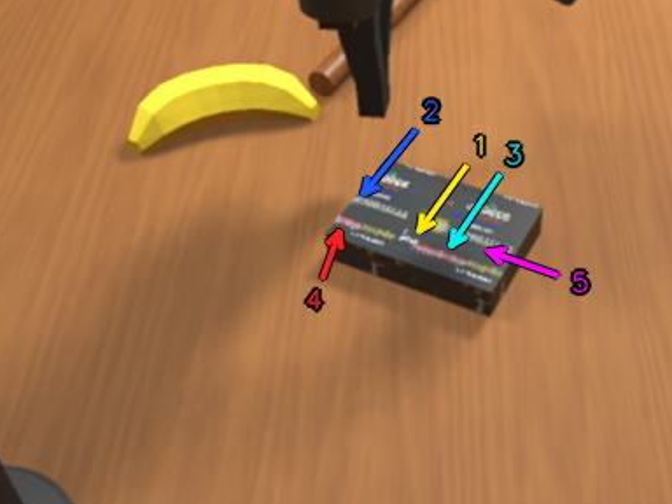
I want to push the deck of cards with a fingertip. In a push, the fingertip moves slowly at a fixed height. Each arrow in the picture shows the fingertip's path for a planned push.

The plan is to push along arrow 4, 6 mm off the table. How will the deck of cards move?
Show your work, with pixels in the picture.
The push goes from (322, 277) to (339, 231).
In the picture, it goes mostly up.
The center of mass is at (435, 233).
The push's line passes left of the center of mass.
Pushing up, left of the center of mass, turns it clockwise.
Answer: It slides, and turns clockwise by about 25° (seen from above).
